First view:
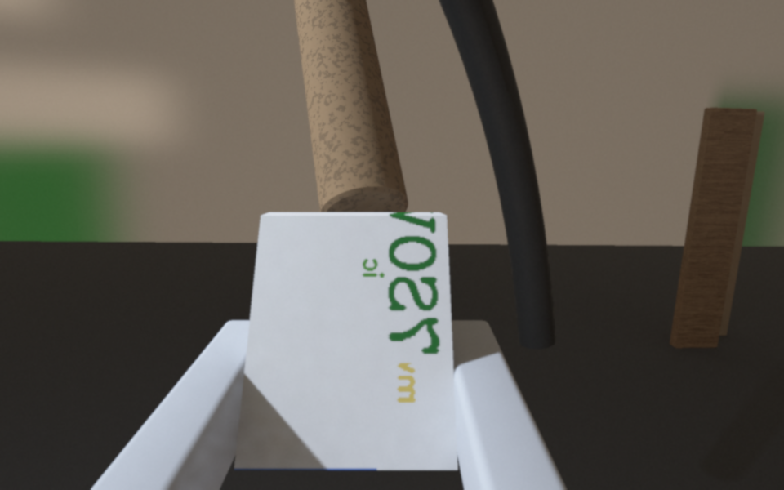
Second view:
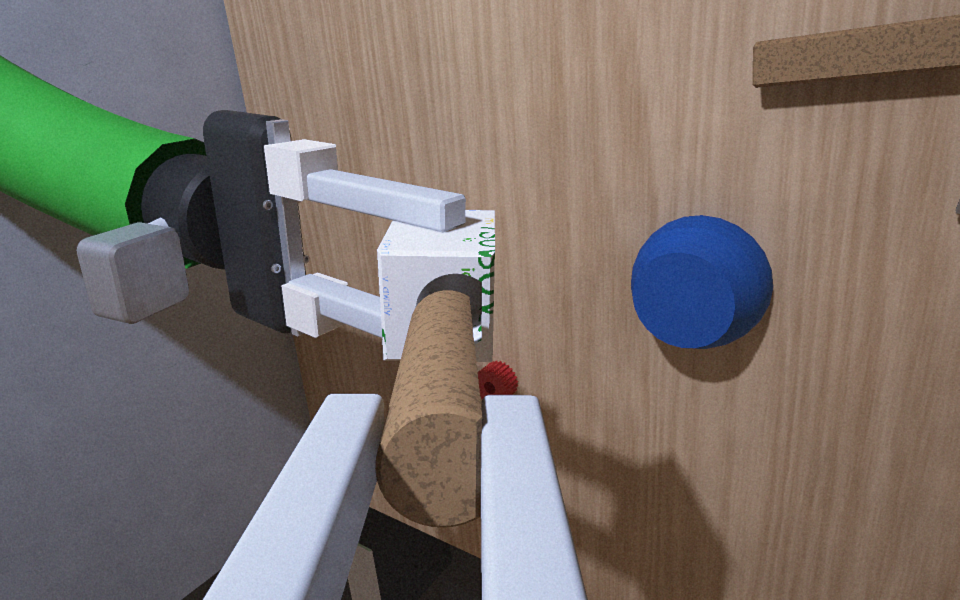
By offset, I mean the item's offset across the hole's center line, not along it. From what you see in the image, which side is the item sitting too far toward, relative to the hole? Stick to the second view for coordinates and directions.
The left
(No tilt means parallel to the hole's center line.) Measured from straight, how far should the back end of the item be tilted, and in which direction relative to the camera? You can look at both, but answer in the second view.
10°, away from the camera
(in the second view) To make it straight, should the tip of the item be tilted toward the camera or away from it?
The tip should be tilted 10° toward the camera.
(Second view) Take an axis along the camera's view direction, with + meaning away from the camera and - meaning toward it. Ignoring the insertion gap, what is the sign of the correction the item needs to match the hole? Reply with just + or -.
-
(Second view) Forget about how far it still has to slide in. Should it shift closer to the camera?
Yes
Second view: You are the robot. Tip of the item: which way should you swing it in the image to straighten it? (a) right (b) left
a
